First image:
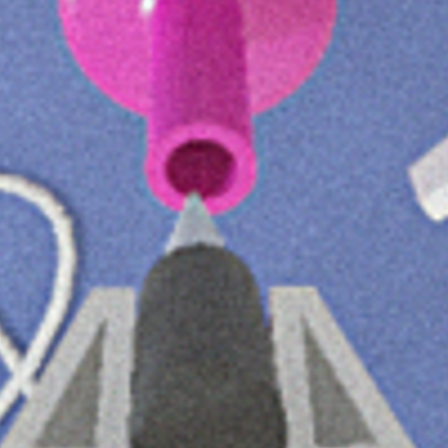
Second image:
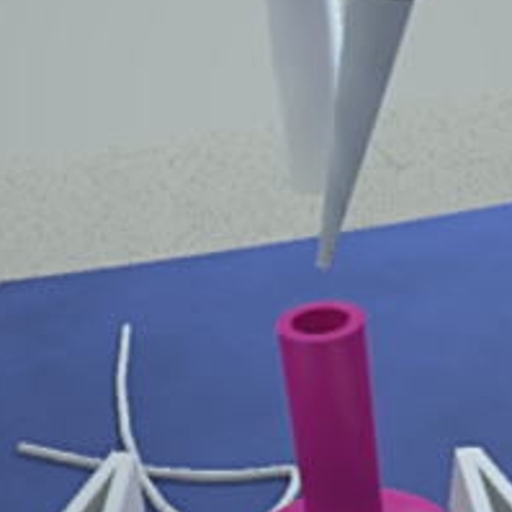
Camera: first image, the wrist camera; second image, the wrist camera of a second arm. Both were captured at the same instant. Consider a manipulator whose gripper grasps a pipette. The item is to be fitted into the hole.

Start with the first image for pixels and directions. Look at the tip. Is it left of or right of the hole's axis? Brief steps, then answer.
Tip at (193, 202), hole at (200, 169)
Gap along the axis ≈ 10.7 mm
Pushed straight in, it lands at (193, 163)
Its miss has a component of 7.5 px left
Scale that way ≈ 6.85 px/mm
Offset = 7.5 / 6.85 = 1.1 mm
Answer: Left

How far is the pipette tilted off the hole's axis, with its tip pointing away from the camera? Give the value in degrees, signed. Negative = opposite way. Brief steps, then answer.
If it were straight, the pipette would be seen about 32° from end-on
It's seen about 12° from end-on
Its rear end leans 32 - 12 = 20° toward the camera, so its tip points away from the camera
Answer: 20
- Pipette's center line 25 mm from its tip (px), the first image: (196, 242)
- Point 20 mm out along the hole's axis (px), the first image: (202, 245)
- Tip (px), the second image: (322, 264)
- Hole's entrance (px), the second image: (320, 320)
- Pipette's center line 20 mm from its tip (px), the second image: (344, 166)
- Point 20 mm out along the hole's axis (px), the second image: (307, 216)
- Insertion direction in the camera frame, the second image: [0.11, 0.97, 0.21]
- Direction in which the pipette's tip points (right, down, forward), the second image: [-0.17, 0.89, 0.42]
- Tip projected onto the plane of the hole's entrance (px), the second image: (329, 319)

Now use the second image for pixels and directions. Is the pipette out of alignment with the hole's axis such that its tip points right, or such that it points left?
Left

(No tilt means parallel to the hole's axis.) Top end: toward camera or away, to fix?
away
